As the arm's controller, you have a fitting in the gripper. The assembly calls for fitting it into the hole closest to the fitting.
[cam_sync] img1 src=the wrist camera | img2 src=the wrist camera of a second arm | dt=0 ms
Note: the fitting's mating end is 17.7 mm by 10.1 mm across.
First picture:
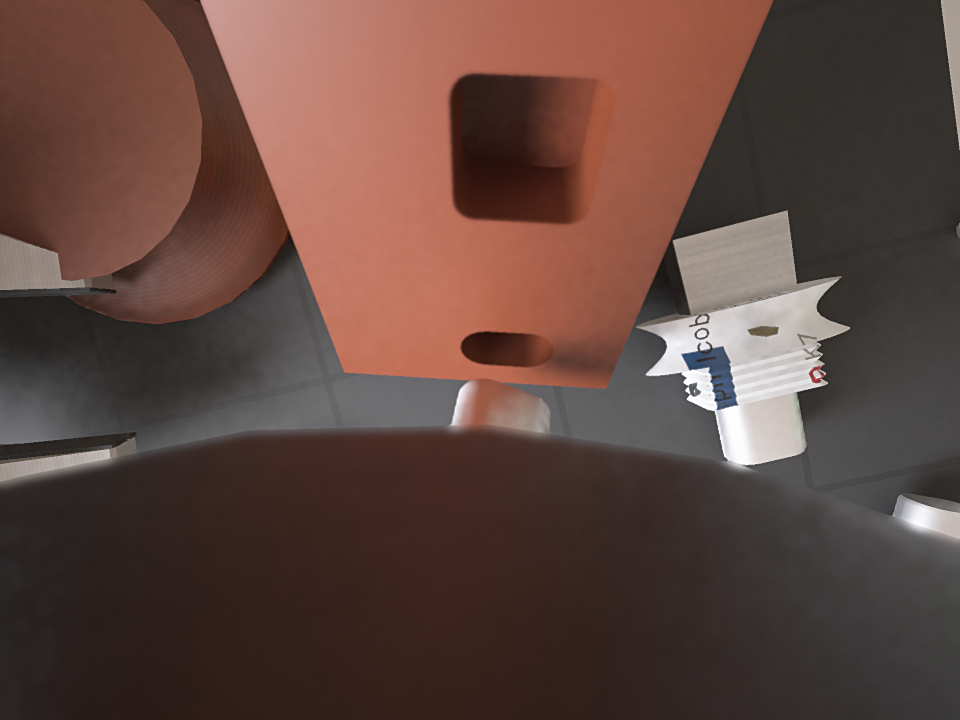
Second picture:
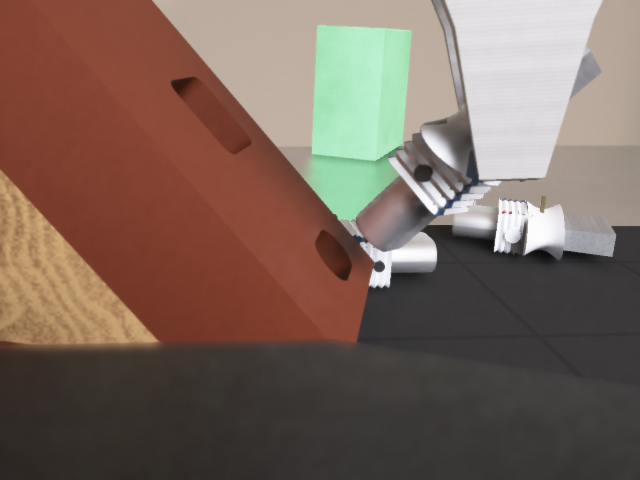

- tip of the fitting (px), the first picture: (505, 402)
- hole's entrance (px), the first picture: (506, 350)
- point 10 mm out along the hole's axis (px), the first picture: (505, 392)
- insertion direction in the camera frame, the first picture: [0.07, -0.80, 0.60]
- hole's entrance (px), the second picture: (334, 254)
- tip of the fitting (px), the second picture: (378, 233)
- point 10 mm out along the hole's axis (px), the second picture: (369, 227)
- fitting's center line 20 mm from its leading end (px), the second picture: (447, 169)
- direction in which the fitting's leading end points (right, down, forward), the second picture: [-0.67, 0.63, 0.39]
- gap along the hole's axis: 11 mm
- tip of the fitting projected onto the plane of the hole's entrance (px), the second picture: (340, 262)
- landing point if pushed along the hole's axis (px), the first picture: (507, 357)

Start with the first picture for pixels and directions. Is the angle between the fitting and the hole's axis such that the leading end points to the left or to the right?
right

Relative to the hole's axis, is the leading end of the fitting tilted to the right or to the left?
right

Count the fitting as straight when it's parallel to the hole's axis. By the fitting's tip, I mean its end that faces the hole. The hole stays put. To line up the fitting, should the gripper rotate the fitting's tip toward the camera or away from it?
Rotate the tip 6° toward the camera.

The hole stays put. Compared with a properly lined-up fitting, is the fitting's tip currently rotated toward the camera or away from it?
The tip is rotated 6° away from the camera.

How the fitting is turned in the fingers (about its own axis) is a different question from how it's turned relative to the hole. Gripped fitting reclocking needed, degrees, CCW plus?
+21°

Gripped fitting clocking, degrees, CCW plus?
-21°

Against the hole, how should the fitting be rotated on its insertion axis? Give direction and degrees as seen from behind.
Anticlockwise 20°

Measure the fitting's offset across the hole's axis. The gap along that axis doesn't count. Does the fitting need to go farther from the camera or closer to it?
Closer to the camera, by 2 mm.

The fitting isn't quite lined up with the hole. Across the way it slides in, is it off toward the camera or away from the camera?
away
